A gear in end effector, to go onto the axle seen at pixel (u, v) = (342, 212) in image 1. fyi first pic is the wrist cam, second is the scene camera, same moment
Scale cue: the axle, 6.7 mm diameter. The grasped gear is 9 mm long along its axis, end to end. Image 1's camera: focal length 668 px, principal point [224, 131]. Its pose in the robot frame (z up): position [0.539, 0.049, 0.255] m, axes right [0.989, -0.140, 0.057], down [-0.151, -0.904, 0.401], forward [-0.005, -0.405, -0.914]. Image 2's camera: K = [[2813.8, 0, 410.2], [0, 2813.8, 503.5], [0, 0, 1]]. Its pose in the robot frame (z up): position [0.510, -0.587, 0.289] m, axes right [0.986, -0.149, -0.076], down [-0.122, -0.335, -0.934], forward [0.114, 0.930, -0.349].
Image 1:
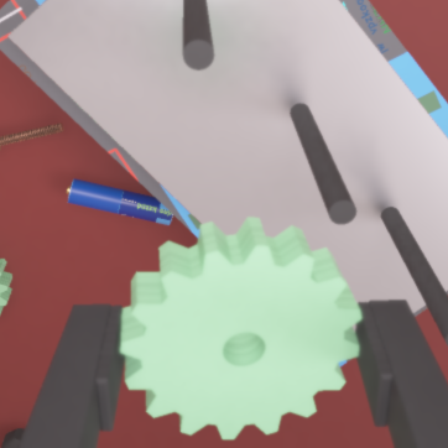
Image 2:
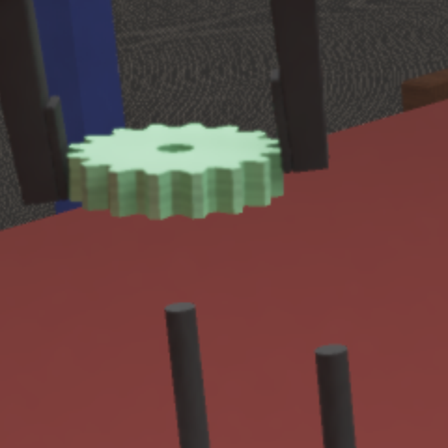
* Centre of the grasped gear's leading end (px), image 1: [236, 316]
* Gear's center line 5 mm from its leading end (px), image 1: [240, 334]
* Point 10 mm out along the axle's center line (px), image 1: [352, 235]
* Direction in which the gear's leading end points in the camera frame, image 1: [-0.12, -0.40, 0.91]
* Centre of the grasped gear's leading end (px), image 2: [176, 192]
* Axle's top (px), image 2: [331, 349]
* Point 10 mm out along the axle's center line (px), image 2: [326, 302]
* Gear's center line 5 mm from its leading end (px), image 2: [176, 168]
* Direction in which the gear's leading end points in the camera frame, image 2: [0.01, 0.94, 0.35]
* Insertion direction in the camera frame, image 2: [0.08, 0.93, 0.35]
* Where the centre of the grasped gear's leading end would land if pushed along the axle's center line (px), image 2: [195, 360]
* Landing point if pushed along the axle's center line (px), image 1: [225, 218]
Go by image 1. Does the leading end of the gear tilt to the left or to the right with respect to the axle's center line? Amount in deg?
Left, 4 degrees
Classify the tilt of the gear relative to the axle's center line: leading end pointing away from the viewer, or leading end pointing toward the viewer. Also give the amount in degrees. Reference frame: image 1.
Toward, 1 degree
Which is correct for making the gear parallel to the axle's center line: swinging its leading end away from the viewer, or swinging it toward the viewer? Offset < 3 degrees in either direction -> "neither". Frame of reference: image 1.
neither
